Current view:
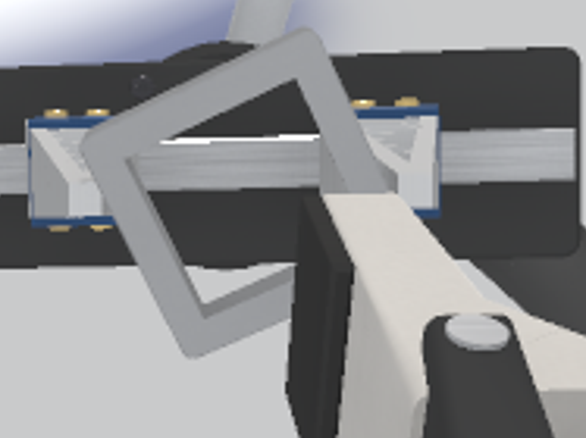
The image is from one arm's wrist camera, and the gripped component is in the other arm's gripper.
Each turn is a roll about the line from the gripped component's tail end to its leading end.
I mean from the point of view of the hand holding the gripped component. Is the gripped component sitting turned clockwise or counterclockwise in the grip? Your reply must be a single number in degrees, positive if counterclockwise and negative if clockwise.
-24

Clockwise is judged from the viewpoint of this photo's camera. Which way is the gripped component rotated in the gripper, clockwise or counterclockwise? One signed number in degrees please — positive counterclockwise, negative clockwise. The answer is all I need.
+24

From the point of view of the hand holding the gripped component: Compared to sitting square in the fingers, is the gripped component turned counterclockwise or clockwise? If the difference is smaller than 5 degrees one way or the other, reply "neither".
Clockwise
